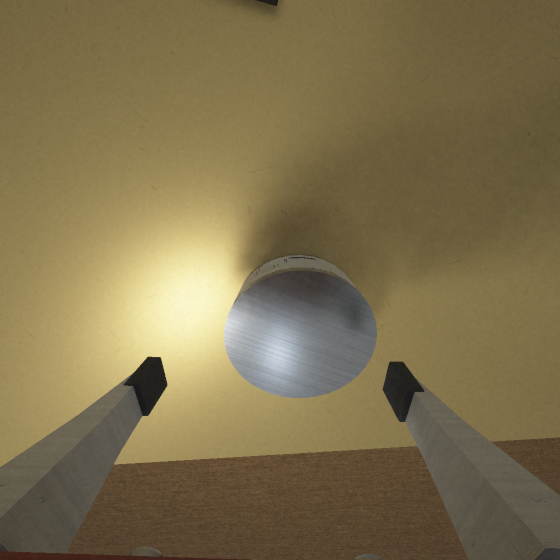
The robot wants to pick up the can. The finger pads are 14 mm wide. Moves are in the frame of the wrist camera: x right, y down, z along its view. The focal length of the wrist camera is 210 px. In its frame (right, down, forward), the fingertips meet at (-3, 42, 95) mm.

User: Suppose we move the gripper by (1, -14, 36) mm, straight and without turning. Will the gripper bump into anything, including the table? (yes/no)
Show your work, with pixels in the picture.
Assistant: Path of the gripper's tip: (274, 373) to (277, 326)
Height above the table: 59 mm to 21 mm
After 25 mm, a finger hits the can at (364, 353).
Answer: yes

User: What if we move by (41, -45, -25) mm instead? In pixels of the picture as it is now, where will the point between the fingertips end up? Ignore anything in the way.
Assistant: (395, 273)
